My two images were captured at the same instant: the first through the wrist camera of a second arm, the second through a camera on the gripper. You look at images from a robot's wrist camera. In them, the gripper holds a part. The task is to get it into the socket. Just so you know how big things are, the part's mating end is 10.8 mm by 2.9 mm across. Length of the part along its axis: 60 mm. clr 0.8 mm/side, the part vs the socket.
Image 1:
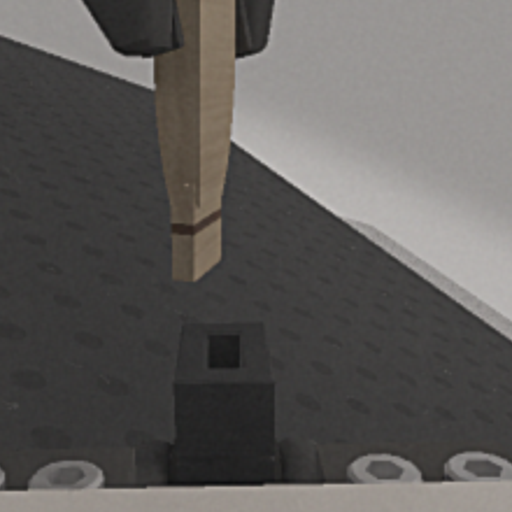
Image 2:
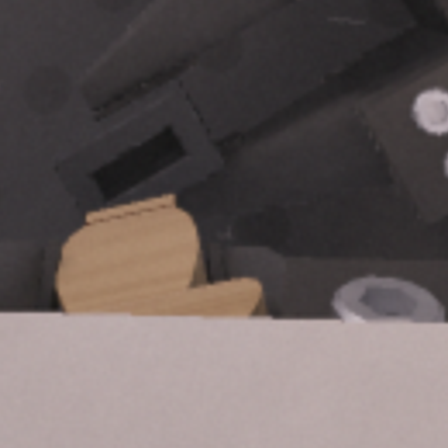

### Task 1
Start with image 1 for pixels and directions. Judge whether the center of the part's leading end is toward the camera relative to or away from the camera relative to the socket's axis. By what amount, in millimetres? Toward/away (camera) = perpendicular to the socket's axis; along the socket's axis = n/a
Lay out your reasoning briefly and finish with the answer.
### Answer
Leading end at (197, 269), socket at (223, 348)
Gap along the axis ≈ 10.0 mm
Pushed straight in, it lands at (199, 340)
Its miss has a component of 8.1 px away from the camera
Scale that way ≈ 2.78 px/mm
Offset = 8.1 / 2.78 = 2.9 mm
Answer: away, 2.9 mm
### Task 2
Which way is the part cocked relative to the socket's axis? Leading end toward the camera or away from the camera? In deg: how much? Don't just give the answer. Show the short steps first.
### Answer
If it were straight, the part would be seen about 74° from end-on
It's seen about 73° from end-on
Its rear end leans 74 - 73 = 1° toward the camera, so its leading end points away from the camera
Answer: away, 1°
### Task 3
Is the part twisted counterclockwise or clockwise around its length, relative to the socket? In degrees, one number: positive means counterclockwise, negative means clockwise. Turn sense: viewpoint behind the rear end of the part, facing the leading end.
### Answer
-18
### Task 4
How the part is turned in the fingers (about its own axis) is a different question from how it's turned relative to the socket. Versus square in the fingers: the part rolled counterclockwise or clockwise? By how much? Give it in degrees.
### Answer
counterclockwise, 14°
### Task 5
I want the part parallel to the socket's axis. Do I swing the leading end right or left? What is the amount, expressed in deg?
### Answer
right, 1°
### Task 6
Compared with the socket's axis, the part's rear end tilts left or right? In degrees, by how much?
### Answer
right, 1°
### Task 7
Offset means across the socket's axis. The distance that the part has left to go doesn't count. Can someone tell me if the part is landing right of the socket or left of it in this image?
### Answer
It's landing left of it.
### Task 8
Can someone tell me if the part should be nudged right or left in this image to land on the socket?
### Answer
It should be nudged right.
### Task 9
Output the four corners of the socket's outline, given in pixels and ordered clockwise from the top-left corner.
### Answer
(207, 331), (239, 331), (242, 366), (206, 367)
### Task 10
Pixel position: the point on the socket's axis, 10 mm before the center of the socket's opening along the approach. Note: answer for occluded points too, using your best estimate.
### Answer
(222, 275)
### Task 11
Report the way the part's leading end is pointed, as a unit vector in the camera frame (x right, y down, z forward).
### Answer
[-0.01, 0.95, 0.30]
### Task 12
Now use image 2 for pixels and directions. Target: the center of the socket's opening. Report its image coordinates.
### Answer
(139, 165)
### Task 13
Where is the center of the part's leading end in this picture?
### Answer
(132, 215)
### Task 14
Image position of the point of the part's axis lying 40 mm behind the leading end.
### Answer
(133, 310)
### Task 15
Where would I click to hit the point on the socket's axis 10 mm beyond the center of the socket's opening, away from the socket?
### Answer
(139, 179)
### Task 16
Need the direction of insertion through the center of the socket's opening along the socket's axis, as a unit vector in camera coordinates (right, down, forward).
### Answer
[0.01, 0.00, 1.00]
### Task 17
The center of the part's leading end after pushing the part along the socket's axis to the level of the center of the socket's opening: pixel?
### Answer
(133, 197)
